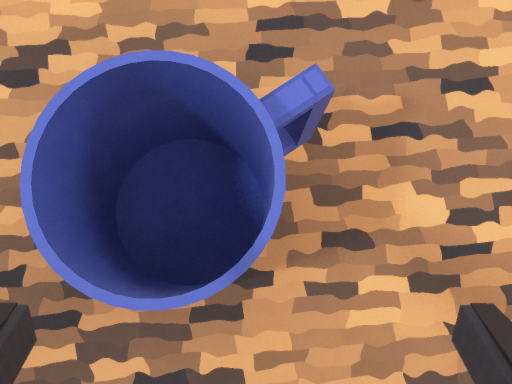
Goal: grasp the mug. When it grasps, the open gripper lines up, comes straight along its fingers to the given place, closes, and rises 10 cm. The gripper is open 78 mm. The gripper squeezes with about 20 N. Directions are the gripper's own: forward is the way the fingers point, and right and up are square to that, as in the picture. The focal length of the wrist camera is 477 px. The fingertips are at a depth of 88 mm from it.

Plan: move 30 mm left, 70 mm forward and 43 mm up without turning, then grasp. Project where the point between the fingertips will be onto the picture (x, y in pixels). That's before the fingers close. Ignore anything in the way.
(140, 25)

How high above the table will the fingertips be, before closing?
124 mm

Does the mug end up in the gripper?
No.

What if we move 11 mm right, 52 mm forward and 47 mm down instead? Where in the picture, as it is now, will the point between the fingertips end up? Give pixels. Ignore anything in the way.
(280, 324)

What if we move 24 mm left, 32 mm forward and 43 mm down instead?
(159, 363)

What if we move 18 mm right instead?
(343, 321)
